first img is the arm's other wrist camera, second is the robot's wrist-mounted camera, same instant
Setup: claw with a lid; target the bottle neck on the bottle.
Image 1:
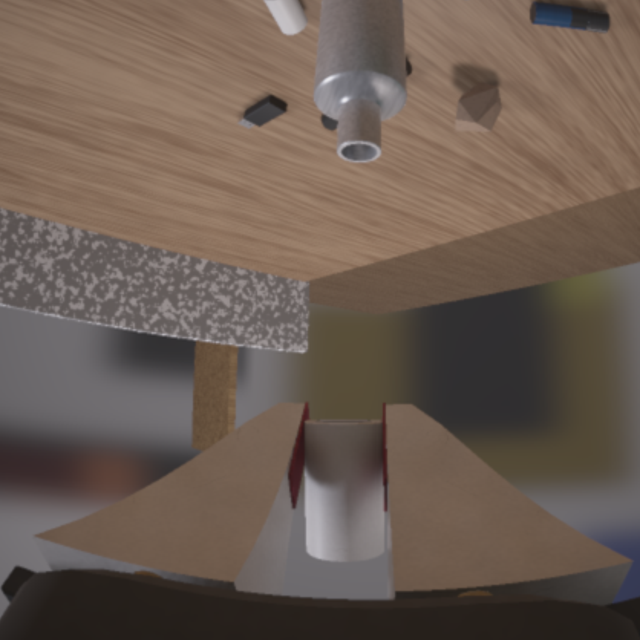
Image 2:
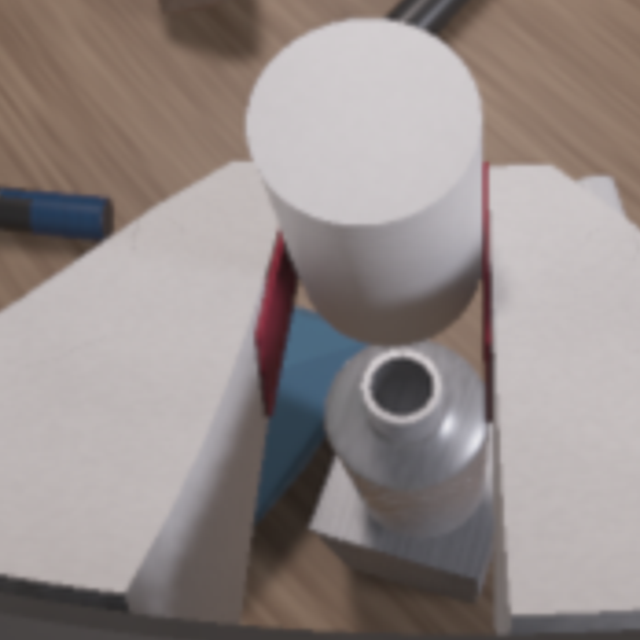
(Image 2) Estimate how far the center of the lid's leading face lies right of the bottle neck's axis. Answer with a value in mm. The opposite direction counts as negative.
2.6
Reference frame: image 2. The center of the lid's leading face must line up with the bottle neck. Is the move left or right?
Left
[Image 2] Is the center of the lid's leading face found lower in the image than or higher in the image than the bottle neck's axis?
Lower
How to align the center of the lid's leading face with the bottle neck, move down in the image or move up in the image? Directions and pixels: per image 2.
Up
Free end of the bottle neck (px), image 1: (359, 152)
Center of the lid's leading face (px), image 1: (343, 421)
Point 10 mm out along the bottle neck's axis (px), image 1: (358, 185)
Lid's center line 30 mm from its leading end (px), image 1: (345, 548)
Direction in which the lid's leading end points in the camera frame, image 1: [-0.01, -0.95, 0.32]
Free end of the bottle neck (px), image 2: (401, 386)
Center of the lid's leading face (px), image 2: (391, 263)
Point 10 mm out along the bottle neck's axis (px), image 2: (398, 368)
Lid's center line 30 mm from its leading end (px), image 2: (363, 118)
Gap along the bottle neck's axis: 69.4 mm
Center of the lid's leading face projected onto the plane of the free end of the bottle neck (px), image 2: (418, 424)
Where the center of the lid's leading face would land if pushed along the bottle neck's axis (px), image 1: (348, 141)
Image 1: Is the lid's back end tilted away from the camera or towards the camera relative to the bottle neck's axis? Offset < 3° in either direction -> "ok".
ok
